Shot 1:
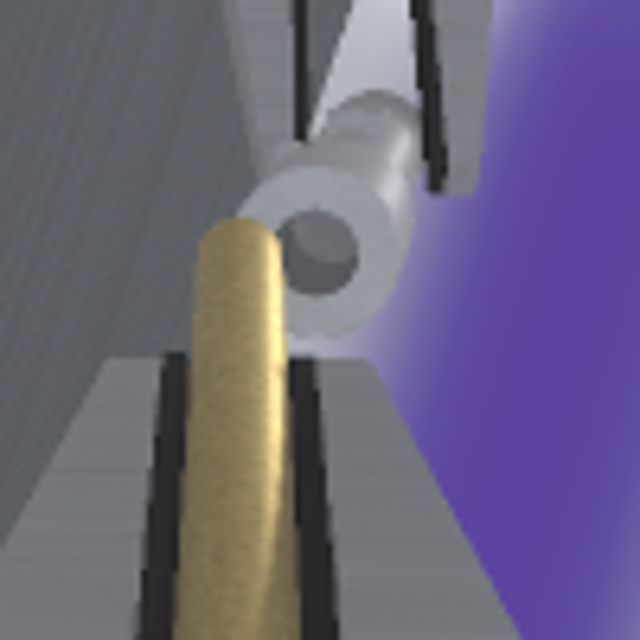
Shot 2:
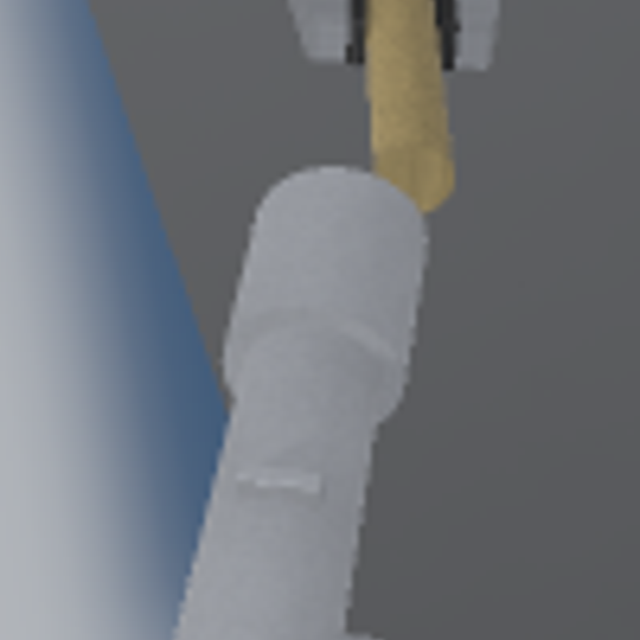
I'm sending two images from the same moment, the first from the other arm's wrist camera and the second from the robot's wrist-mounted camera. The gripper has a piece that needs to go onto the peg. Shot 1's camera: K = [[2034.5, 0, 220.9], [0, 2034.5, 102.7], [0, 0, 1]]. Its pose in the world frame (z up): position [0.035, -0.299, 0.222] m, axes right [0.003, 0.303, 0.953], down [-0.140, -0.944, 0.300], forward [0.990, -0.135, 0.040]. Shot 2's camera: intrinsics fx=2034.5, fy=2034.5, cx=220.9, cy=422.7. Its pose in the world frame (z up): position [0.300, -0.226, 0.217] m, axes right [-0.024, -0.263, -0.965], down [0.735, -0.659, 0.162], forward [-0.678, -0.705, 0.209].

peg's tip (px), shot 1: (239, 257)
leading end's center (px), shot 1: (314, 253)
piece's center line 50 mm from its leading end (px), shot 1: (369, 155)
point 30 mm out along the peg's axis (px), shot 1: (240, 134)
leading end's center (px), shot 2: (341, 231)
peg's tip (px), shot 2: (414, 180)
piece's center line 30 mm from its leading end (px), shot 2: (280, 532)
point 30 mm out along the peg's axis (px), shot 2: (436, 423)
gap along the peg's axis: 5 mm
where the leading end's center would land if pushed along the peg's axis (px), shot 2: (340, 194)
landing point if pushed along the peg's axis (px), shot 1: (317, 278)
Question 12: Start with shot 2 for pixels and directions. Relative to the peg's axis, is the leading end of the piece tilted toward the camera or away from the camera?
toward
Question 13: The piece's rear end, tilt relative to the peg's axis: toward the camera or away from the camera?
away
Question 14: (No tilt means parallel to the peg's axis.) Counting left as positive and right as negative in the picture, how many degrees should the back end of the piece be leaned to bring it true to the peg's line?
-9°
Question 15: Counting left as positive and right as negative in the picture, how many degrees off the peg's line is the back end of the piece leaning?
9°
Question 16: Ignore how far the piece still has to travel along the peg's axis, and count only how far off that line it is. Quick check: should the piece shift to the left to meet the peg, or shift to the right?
It should shift to the right.
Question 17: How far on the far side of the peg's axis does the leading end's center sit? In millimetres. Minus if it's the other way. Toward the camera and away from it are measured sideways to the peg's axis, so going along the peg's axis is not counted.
1
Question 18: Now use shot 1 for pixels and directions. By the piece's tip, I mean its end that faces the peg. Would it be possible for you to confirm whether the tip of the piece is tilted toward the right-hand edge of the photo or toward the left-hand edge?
It is tilted toward the left-hand edge.
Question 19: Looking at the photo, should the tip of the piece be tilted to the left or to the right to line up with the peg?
To the right.
